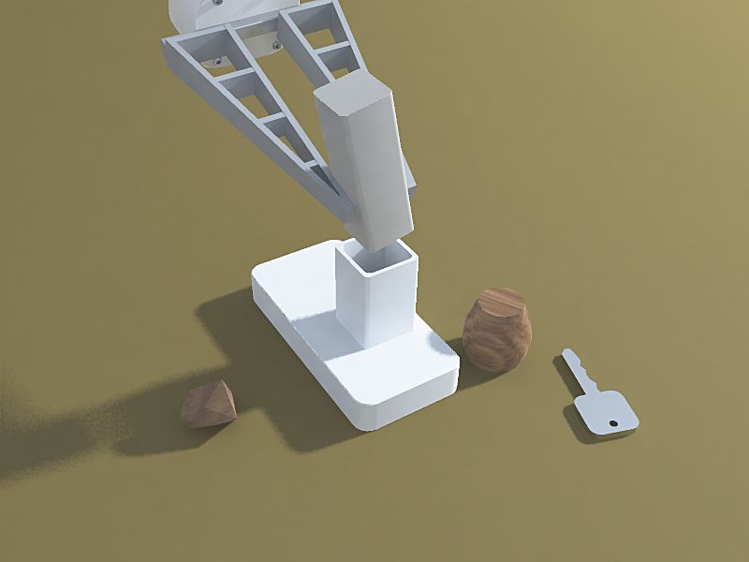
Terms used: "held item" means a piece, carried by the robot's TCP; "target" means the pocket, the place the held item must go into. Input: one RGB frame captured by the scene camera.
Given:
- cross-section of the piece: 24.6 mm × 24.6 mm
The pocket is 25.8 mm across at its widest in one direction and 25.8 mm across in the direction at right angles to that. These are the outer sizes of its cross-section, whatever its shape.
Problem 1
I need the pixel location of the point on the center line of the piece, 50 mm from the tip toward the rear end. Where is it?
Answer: (361,141)
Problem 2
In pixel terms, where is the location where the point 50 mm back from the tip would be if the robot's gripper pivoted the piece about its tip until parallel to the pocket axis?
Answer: (381,131)
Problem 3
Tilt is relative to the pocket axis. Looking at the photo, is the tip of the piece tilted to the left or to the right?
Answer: To the right.
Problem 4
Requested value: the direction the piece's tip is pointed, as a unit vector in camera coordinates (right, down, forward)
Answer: [0.15, 0.68, 0.71]
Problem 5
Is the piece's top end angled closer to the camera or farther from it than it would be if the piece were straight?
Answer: It's angled closer to the camera.
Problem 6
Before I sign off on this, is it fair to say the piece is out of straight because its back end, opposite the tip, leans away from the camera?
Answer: No
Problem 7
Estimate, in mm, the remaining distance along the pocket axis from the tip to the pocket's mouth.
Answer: 13.7 mm
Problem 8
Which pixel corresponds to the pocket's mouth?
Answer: (376,251)
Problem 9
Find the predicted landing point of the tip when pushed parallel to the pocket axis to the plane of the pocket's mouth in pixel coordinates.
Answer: (378,252)
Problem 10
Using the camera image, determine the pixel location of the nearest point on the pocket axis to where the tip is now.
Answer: (376,227)
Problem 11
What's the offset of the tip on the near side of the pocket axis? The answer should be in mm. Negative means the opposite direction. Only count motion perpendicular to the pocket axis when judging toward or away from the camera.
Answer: 0.5
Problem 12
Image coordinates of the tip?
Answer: (378,228)
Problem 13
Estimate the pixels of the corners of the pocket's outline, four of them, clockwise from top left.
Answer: (338,245), (384,229), (414,257), (367,274)
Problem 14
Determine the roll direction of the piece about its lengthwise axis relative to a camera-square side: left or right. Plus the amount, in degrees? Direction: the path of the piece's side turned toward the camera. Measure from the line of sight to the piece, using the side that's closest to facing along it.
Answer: right, 25°
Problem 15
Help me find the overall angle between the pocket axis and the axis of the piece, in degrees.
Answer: 12°
